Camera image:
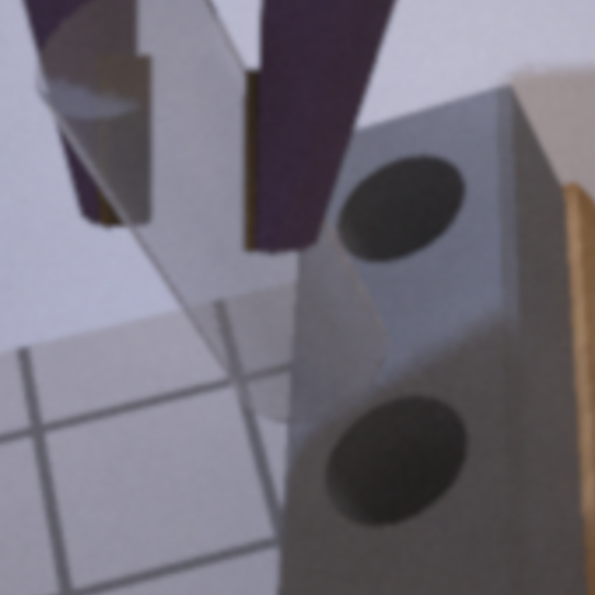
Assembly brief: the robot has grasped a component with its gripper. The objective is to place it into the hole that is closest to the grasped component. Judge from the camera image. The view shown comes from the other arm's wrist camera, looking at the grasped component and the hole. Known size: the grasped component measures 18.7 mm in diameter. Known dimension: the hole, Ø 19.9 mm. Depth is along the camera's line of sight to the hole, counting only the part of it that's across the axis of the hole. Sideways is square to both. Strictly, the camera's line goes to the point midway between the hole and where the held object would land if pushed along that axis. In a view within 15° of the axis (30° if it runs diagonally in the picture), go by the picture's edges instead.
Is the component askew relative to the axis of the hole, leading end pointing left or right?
Left
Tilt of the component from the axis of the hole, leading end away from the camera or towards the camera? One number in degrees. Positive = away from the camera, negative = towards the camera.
3
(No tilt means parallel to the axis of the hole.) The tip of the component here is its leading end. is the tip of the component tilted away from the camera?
yes
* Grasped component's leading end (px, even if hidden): (314, 363)
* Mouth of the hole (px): (395, 459)
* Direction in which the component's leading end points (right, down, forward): [0.25, 0.54, 0.80]
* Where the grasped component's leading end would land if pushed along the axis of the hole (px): (391, 466)
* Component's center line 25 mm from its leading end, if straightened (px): (211, 225)
